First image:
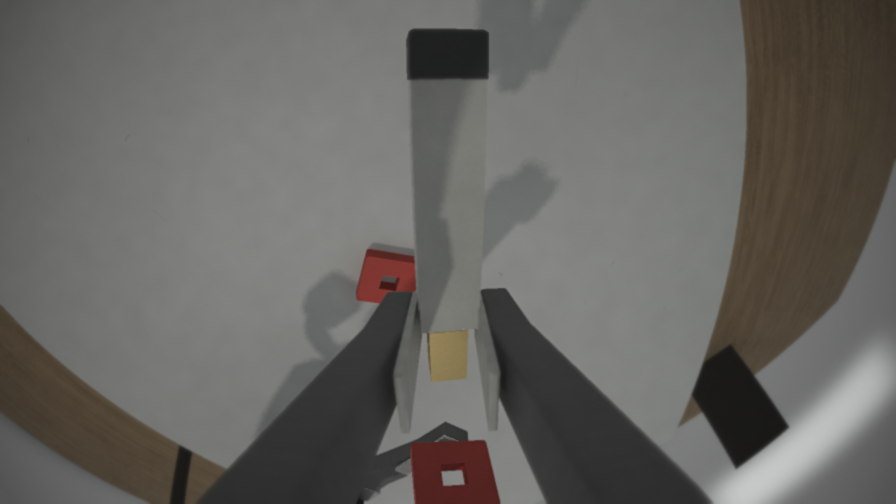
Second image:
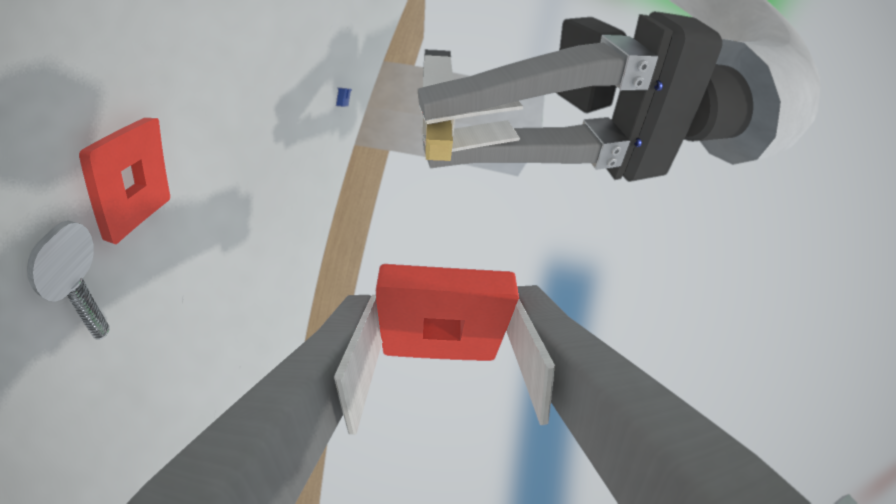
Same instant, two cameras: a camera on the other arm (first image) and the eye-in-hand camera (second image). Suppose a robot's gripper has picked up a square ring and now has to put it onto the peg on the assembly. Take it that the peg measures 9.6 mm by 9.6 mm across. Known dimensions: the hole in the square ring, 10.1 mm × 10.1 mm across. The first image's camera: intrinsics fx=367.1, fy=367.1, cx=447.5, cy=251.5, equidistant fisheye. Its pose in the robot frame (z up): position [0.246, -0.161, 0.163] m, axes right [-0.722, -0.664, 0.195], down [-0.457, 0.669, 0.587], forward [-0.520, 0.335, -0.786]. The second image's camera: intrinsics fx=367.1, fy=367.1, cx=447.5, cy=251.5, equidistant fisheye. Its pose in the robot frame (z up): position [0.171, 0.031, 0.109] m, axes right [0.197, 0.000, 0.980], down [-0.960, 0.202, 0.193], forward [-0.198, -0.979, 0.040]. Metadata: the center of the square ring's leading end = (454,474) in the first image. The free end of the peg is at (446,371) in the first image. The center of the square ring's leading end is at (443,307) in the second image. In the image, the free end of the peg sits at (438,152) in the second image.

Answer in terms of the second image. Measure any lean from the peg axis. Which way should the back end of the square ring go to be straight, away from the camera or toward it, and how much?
Away from the camera, 8 degrees.
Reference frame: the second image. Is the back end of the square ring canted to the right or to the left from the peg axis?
Left
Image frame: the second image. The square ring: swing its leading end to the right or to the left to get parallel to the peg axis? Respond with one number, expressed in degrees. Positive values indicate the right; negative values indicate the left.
-2
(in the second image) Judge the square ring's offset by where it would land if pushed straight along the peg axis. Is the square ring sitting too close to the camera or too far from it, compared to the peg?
Too far
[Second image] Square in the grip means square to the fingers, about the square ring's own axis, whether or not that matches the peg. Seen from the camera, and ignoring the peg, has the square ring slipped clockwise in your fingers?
Yes
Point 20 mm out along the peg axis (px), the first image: (447,414)
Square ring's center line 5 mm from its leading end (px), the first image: (452,479)
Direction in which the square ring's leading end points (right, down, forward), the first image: [0.13, -0.87, -0.48]
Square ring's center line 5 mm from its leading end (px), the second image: (443,323)
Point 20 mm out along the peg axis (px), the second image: (440,190)
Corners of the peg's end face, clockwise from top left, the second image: (430,144), (449,145), (447,160), (429,159)
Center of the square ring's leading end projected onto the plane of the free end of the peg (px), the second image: (439,158)
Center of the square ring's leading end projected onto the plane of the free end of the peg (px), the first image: (456,371)
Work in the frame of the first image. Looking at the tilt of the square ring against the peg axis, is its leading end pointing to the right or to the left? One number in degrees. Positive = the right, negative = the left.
8
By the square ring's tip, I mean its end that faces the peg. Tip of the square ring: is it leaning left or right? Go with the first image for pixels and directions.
Right.
